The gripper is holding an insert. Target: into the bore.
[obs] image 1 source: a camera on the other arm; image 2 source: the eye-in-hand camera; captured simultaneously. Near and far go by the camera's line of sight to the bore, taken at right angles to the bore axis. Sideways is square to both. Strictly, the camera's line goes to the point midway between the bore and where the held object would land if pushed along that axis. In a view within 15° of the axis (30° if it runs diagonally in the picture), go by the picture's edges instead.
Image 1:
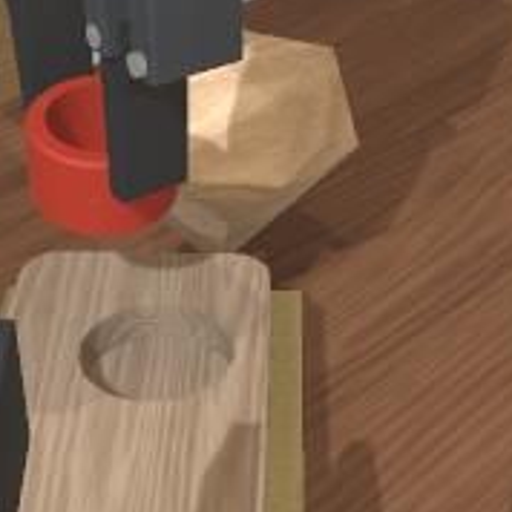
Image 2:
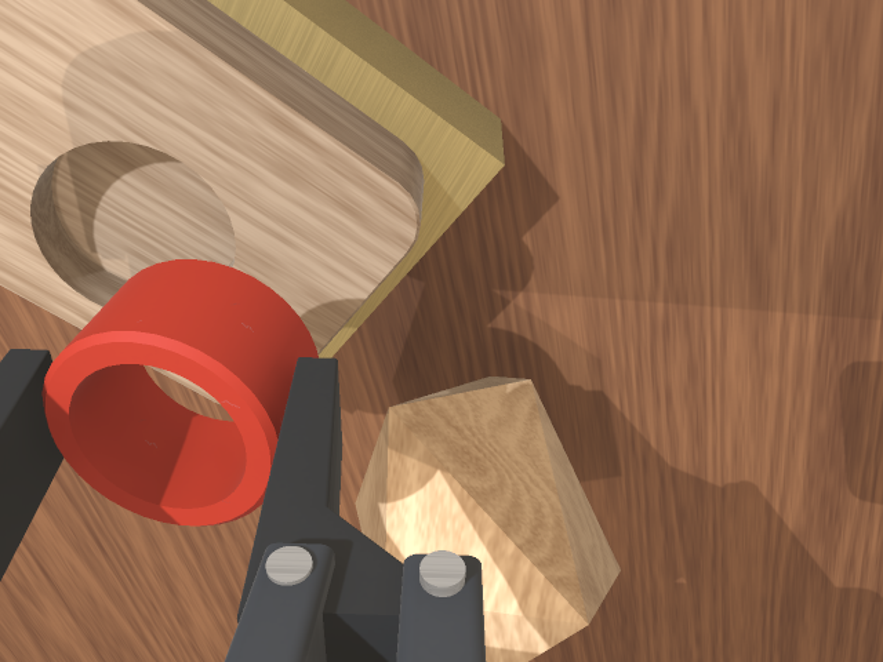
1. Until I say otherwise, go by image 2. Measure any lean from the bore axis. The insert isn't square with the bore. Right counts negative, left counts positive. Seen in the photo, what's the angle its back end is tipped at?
9°
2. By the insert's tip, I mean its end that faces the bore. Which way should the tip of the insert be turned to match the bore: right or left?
Left
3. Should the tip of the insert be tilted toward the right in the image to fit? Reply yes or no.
no
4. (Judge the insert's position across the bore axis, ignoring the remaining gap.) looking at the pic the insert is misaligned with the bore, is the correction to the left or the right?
to the left
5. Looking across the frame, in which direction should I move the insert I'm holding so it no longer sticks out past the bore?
To the left.
